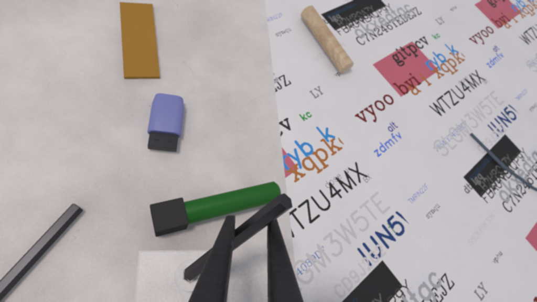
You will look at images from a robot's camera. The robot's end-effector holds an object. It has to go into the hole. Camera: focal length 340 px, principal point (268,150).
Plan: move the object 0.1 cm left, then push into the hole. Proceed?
Not yet. That move goes the wrong way. Tilt the object's back end 23° left and 17° down in the image, pivoting on its leading end. Twist it 5° counterclockwise, as seen from its back end. Move the object 0.1 cm right. Then push it straight in.

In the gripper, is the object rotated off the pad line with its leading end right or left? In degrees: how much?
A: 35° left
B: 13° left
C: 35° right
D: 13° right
A

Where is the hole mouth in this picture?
(191,274)

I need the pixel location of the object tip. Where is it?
(189,274)

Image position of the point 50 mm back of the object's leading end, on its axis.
(251,227)

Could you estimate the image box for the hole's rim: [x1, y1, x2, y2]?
[183, 267, 197, 282]

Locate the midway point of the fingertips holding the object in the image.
(251,224)

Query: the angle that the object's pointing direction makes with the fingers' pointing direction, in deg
75°

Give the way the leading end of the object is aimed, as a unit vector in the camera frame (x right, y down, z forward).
[-0.62, 0.57, 0.54]

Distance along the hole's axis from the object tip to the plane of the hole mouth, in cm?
Hard to tell from nearly end-on: probably 0 to 0.7 cm. A look from the side would settle it.

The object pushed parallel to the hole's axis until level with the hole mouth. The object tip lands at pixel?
(189,274)

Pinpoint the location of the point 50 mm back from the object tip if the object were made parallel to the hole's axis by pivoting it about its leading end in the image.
(199,262)

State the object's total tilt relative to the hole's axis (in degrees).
30°
